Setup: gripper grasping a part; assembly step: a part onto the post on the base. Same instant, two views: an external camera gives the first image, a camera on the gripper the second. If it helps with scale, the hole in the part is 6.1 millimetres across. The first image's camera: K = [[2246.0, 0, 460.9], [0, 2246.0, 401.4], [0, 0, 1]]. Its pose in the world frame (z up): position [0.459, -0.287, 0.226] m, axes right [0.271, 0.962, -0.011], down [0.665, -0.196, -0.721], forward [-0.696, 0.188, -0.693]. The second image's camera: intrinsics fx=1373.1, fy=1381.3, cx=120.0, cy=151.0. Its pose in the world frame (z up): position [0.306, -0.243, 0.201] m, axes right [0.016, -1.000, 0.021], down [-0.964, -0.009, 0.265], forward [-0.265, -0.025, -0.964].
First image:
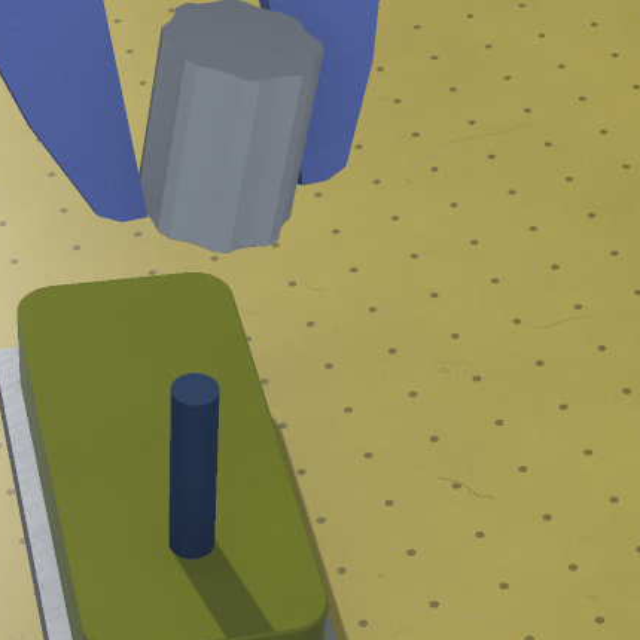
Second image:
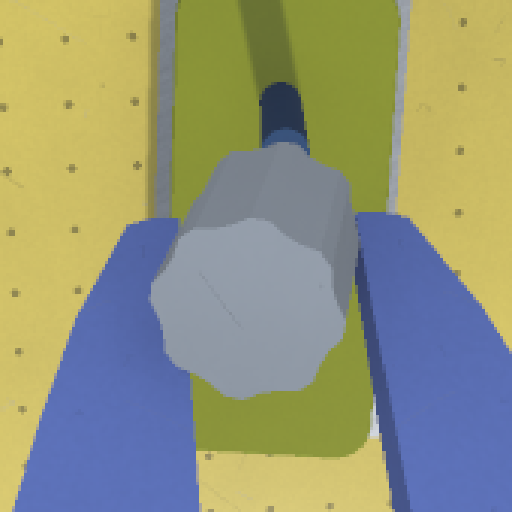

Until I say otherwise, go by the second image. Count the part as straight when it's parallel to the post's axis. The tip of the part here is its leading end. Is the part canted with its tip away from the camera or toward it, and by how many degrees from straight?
Tip toward the camera, 2°
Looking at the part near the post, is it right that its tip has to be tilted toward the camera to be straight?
No
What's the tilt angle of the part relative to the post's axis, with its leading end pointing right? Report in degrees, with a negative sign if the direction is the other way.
8
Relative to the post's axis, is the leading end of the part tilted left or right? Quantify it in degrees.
right, 8°
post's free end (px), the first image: (195, 389)
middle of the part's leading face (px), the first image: (212, 210)
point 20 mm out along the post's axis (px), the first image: (198, 258)
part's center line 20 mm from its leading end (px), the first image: (240, 53)
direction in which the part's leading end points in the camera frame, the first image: [-0.21, 0.78, 0.58]
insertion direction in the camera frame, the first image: [-0.10, 0.74, 0.67]
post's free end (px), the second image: (285, 152)
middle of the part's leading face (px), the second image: (276, 221)
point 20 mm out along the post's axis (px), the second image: (290, 202)
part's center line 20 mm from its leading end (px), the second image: (249, 302)
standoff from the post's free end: 27 mm
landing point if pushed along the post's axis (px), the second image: (272, 152)
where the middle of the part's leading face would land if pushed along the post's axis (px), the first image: (207, 387)
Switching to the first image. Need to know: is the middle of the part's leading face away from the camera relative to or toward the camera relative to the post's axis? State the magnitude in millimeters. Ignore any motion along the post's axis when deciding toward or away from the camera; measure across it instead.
0 mm
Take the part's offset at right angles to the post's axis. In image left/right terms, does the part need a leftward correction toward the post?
Yes
